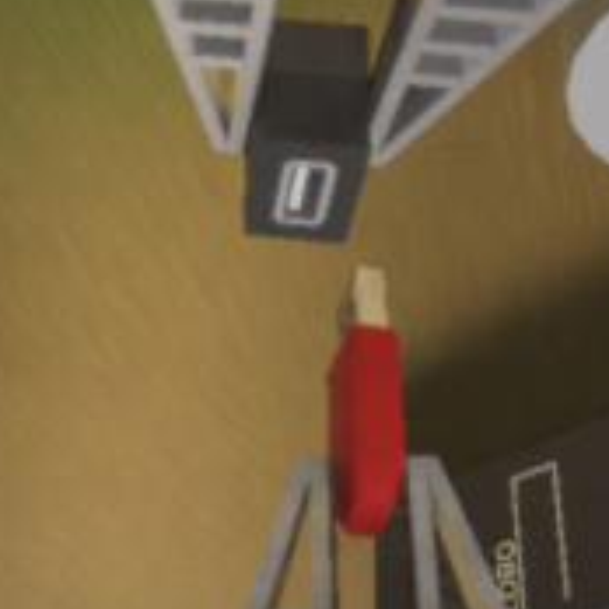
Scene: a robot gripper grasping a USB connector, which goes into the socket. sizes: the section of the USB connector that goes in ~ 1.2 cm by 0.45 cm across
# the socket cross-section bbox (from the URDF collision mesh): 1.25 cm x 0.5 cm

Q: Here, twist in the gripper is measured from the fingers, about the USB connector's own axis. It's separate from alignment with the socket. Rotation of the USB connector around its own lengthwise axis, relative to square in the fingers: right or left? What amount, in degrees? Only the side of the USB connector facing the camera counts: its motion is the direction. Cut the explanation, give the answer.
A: right, 15.4°

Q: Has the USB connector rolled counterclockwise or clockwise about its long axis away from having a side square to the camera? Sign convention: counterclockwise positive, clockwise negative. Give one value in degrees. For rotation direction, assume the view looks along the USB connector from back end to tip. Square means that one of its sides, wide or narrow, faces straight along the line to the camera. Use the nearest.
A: -16.5

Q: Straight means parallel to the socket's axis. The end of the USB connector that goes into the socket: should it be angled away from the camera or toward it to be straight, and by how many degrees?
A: Toward the camera, 4.7°

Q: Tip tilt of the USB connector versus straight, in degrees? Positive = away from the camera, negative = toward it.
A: +4.7°

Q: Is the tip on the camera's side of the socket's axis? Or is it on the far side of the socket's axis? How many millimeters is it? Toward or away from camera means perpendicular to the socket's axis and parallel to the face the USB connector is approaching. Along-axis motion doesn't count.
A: far side, 24.3 mm

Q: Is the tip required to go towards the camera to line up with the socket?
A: yes

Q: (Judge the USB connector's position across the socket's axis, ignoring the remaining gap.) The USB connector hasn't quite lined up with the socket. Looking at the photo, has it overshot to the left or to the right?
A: It has overshot to the right.

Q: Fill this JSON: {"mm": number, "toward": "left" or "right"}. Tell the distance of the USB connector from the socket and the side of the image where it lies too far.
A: {"mm": 8.0, "toward": "right"}
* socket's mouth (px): (304, 193)
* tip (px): (359, 290)
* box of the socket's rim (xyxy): [281, 165, 328, 220]
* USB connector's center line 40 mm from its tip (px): (367, 518)
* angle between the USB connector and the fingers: 2.3°

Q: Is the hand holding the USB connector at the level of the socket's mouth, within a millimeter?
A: yes
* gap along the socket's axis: 0.6 mm
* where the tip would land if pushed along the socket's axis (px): (359, 287)
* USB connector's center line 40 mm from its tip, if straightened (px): (363, 529)
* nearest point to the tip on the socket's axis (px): (304, 197)
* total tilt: 4.8°
